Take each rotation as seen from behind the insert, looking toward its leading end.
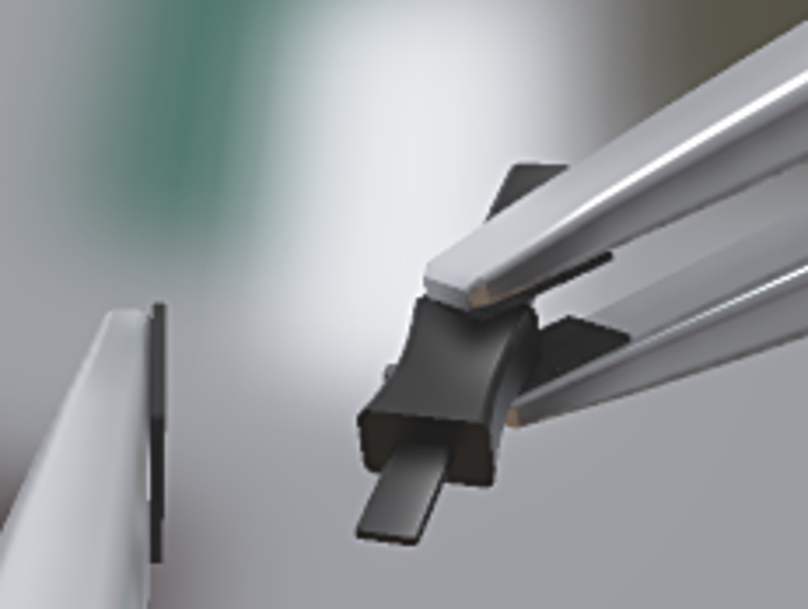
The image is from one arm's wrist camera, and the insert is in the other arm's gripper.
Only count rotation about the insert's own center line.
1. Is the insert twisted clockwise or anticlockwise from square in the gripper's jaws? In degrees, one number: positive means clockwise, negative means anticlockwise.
-10

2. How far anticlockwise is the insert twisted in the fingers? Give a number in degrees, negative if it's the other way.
10
